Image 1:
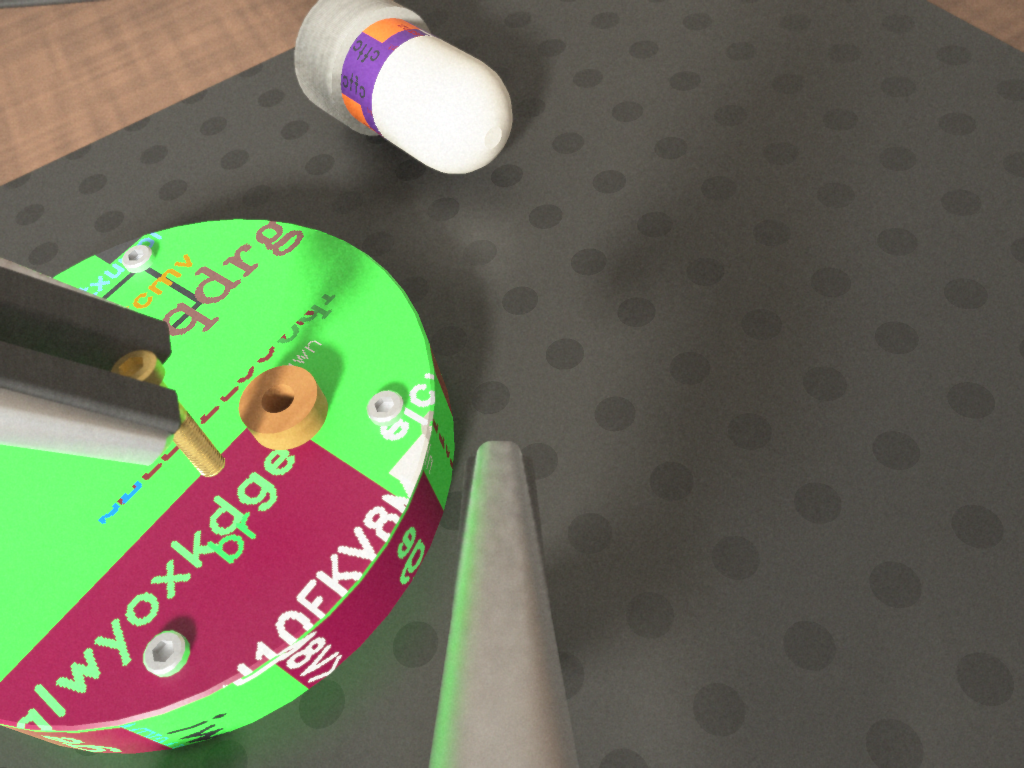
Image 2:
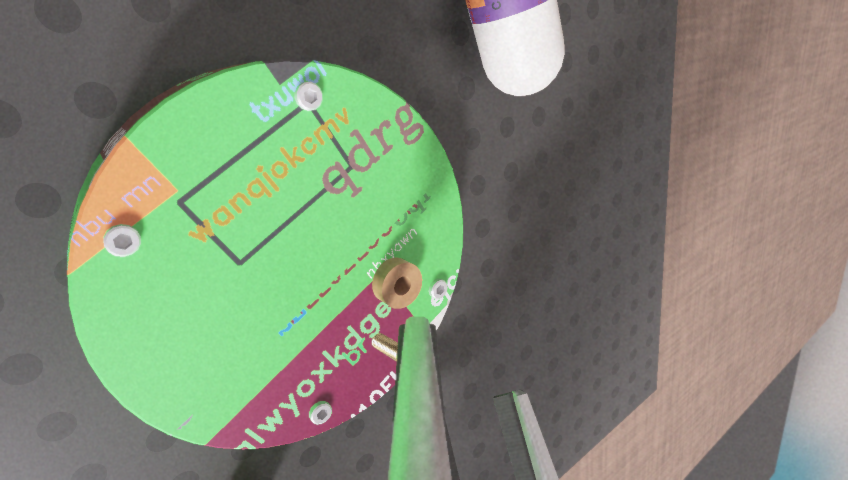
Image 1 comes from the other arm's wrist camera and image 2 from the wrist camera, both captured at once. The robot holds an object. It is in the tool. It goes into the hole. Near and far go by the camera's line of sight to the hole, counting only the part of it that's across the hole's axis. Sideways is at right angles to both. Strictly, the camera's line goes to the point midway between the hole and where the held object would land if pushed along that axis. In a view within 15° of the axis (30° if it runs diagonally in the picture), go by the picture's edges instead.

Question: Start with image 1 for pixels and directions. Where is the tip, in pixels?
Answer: (212, 466)
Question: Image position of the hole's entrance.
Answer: (277, 398)
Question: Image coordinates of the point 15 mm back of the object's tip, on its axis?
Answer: (161, 403)
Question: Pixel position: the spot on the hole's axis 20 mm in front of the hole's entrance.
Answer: (224, 321)
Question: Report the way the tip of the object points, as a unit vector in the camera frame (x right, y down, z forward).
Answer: [0.19, 0.63, 0.75]
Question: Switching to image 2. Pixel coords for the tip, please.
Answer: (378, 340)
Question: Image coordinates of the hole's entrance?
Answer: (402, 285)
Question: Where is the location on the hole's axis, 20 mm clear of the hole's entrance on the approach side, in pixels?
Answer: (448, 312)
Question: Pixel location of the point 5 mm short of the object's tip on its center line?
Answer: (388, 346)
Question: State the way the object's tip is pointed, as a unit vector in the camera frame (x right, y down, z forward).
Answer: [-0.58, -0.14, 0.80]
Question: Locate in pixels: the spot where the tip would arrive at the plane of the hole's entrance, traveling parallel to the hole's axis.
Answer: (370, 333)
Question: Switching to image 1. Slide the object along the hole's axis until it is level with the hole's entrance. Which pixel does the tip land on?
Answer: (224, 479)
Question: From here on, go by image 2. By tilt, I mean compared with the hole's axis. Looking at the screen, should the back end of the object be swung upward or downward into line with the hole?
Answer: downward
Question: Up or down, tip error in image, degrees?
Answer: Down 4°
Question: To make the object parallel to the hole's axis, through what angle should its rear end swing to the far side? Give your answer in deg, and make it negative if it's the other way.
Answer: +4
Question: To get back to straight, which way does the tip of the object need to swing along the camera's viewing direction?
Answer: Toward the camera
